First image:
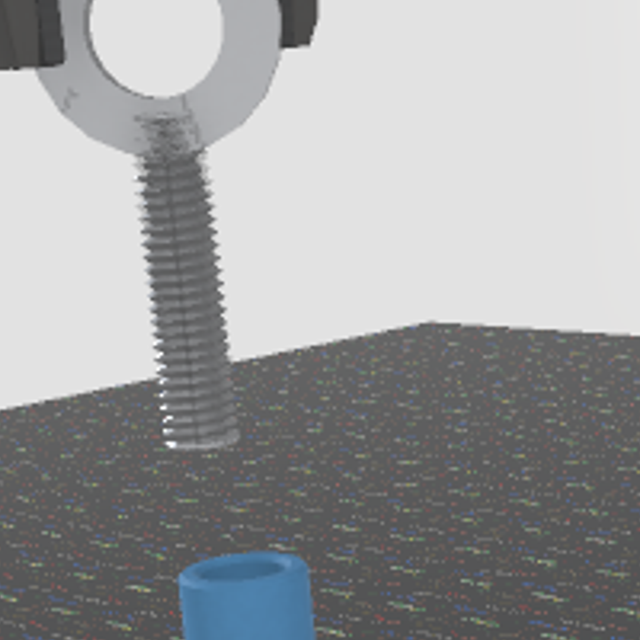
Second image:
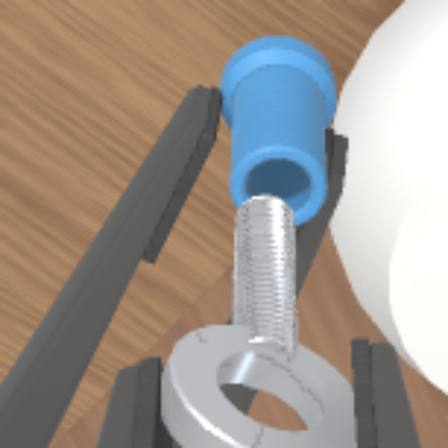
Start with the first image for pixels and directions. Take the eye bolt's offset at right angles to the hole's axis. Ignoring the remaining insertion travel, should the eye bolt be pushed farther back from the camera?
No.

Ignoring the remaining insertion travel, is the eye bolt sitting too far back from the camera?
Yes.

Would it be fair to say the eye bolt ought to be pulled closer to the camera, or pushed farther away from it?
pulled

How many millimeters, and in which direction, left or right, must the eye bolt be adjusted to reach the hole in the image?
2 mm, right
